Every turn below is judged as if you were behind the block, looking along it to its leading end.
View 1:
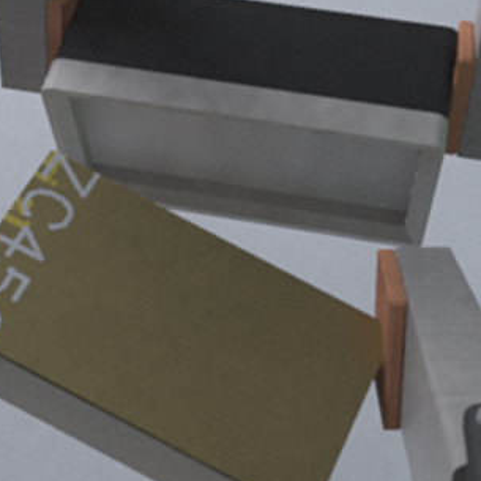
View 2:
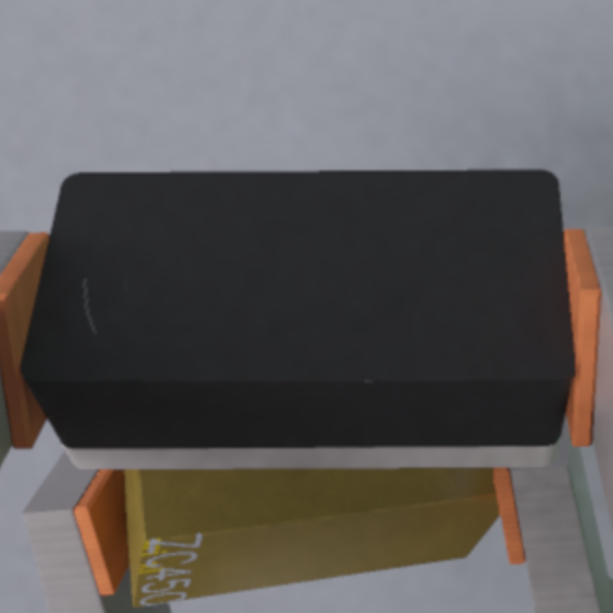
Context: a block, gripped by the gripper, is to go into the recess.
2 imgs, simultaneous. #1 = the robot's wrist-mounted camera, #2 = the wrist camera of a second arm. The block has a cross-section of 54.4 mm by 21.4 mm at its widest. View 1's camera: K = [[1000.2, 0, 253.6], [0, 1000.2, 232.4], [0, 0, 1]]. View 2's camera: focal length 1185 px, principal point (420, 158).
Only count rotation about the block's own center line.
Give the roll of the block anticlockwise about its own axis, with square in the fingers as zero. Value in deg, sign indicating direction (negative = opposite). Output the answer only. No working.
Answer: -12
